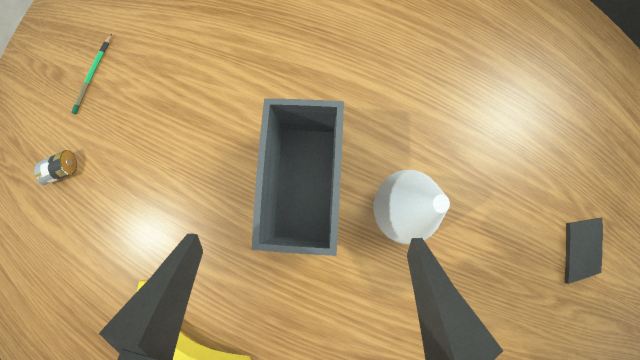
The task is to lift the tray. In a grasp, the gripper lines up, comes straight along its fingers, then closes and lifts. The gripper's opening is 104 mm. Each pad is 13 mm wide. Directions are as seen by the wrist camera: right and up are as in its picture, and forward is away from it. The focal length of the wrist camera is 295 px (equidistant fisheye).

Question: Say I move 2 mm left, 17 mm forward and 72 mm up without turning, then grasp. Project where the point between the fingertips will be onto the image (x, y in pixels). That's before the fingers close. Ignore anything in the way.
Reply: (301, 105)

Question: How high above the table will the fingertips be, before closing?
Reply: 76 mm

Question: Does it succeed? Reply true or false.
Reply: false

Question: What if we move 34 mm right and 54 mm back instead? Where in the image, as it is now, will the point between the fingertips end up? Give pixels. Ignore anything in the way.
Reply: (402, 285)

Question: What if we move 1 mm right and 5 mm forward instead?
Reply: (305, 244)

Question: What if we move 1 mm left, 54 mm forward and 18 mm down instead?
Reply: (306, 255)

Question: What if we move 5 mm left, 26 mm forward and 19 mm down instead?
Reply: (296, 268)
